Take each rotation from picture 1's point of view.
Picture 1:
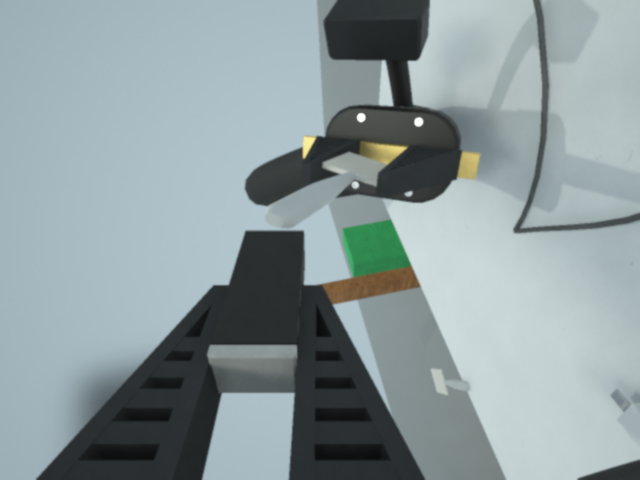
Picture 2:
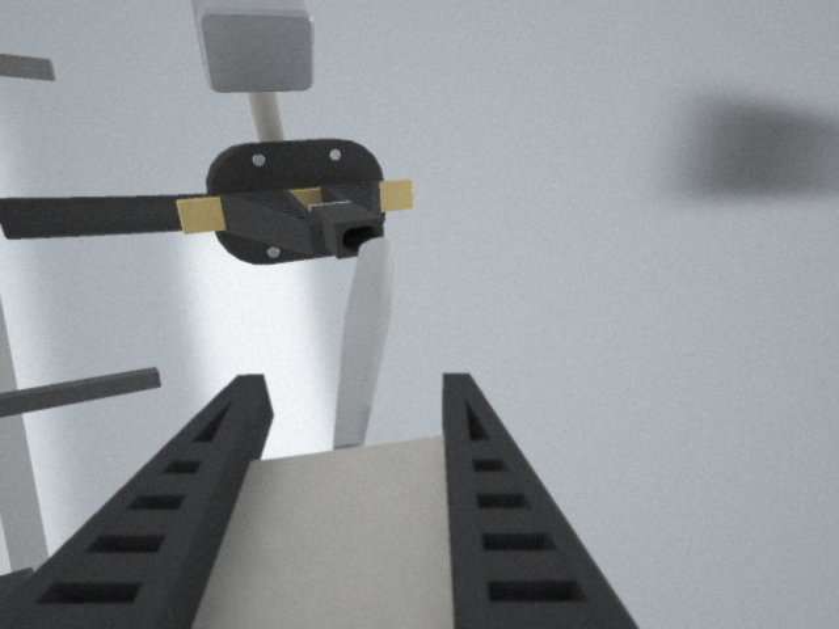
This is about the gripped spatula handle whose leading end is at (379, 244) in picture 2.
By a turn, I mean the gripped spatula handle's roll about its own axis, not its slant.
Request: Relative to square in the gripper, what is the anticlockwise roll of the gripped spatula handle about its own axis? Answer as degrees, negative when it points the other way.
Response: -11
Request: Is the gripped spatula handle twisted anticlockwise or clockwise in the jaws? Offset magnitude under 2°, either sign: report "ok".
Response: clockwise
